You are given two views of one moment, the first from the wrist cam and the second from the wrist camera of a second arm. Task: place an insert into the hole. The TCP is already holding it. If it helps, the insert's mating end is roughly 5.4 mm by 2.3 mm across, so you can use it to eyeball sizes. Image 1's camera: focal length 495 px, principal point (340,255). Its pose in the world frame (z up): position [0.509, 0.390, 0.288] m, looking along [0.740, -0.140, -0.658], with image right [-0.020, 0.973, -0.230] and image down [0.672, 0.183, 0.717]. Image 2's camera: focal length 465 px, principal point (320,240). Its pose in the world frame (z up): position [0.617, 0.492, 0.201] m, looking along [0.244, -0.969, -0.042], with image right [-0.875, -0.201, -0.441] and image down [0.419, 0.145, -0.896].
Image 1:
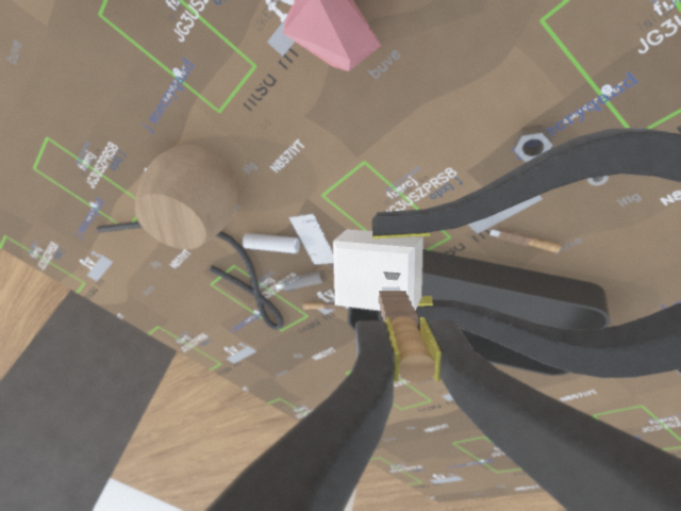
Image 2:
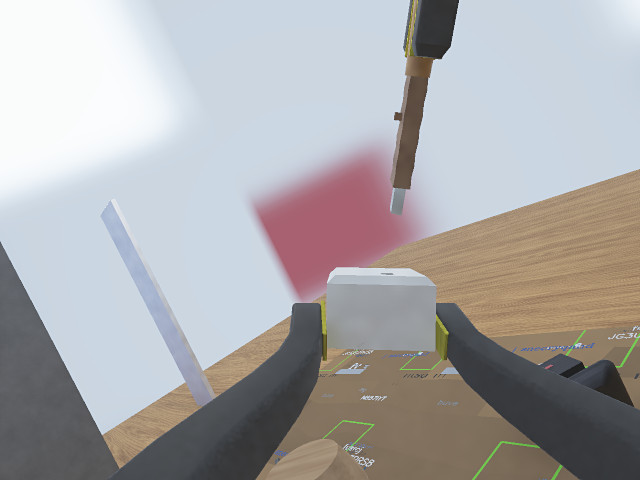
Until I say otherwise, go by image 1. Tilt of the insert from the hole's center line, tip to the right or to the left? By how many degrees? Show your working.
Tip at (390,290)
50 mm back along its center line: (416,365)
If it were straight, that would be at (332,381)
The difference has a component of 79.7 px to the right
At about 4.78 px/mm, that's 79.7 / 4.78 = 16.7 mm
Its rear end leans asin(16.7 / 50) = 20° that way, so its tip points to the left
Answer: 20 deg left
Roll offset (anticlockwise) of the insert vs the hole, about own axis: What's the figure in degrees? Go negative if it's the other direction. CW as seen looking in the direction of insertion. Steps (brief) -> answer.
Across its tip, its midline runs from (381,290) to (399,290)
Matched to the hole, that would run from (381,290) to (399,290)
So it's rolled about 0°
Answer: 0
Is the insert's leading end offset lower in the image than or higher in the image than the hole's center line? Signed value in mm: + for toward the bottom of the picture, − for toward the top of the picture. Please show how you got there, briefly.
Tip at (390,290), hole at (391,276)
Gap along the axis ≈ 14.3 mm
Pushed straight in, it lands at (400,273)
Its miss has a component of 3.9 px toward the top of the picture
Scale that way ≈ 2.85 px/mm
Offset = 3.9 / 2.85 = 1.4 mm
Answer: -1.4
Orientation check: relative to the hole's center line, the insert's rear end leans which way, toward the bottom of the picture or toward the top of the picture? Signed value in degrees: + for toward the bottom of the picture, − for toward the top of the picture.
-6
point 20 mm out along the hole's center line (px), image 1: (375,300)
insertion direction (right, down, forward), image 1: [0.33, -0.32, 0.89]
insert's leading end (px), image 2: (395,211)
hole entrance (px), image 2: (387,273)
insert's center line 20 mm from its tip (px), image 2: (410,121)
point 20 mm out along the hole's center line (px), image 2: (388,187)
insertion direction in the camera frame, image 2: [-0.02, 1.00, 0.01]
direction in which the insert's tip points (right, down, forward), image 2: [-0.10, 0.93, 0.35]
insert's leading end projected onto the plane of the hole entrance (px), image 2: (394,275)
